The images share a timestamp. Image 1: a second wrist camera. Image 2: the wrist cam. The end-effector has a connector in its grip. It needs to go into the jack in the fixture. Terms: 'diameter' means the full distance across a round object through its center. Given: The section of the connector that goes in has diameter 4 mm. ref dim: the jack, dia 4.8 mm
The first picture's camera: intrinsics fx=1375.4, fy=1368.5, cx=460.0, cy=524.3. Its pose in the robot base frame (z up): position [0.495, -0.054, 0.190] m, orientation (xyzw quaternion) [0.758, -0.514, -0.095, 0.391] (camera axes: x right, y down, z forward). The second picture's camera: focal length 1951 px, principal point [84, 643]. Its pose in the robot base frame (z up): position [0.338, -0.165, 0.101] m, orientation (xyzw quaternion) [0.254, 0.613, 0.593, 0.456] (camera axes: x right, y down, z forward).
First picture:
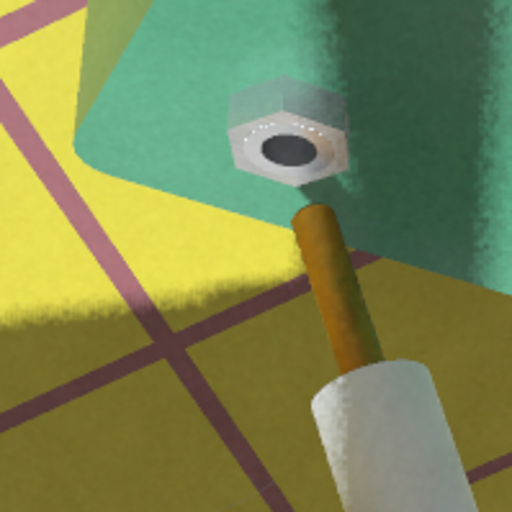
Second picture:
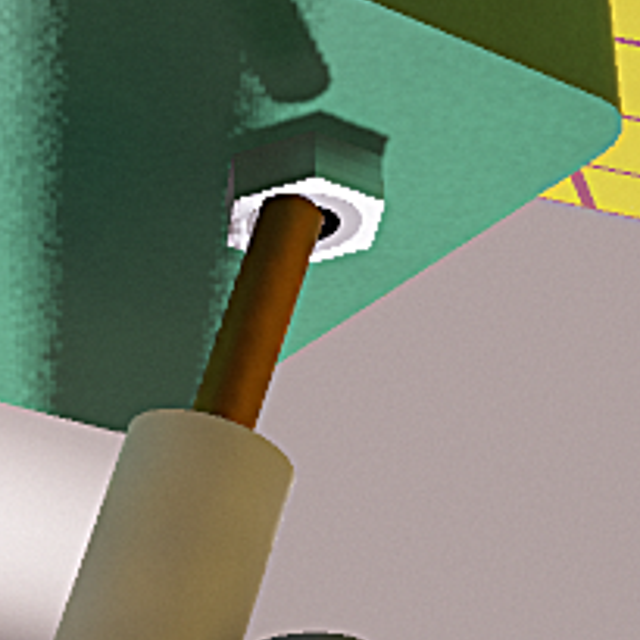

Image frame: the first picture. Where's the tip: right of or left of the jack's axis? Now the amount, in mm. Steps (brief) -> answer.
Tip at [311, 212], jack at [289, 150]
Gap along the axis ≈ 2.3 mm
Pushed straight in, it lands at [311, 190]
Its miss has a component of 24.4 px right
Scale that way ≈ 11.69 px/mm
Offset = 24.4 / 11.69 = 2.1 mm
=> Right, 2.1 mm
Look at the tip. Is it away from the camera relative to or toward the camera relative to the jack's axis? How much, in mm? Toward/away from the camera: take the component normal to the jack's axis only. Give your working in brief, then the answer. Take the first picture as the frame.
The first picture: tip at [311, 212], jack at [289, 150]
The second picture: tip at [294, 205], jack at [303, 224]
Let g be the gap along the axis, d the offset away from the first picture's camera, and s the offset to the right in the first picture
s ≈ 2.1 mm
In the first picture it looks 5.1 mm out along the axis: 0.83 g + 0.55 d - 0.01 s = 5.1
In the second picture it looks -1.2 mm out along the axis: 0.86 g - 0.49 d - 0.13 s = -1.2
Solving: g = 2.3 mm, d = 5.9 mm
=> Away, 5.9 mm
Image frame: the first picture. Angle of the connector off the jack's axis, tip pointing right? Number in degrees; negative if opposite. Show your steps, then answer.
Tip at [311, 212]
20 mm back along its center line: [377, 412]
If it were straight, that would be at [302, 421]
The difference has a component of 74.7 px right
At about 12.03 px/mm, that's 74.7 / 12.03 = 6.2 mm
Its tail end leans asin(6.2 / 20) = 18° that way, so its tip points left
=> -18
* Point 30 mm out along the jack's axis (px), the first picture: [273, 482]
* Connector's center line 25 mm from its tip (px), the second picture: [176, 558]
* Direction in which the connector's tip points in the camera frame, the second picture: [0.31, -0.90, 0.32]
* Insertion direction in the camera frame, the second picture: [0.00, -0.95, 0.32]
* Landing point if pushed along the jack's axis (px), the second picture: [293, 173]
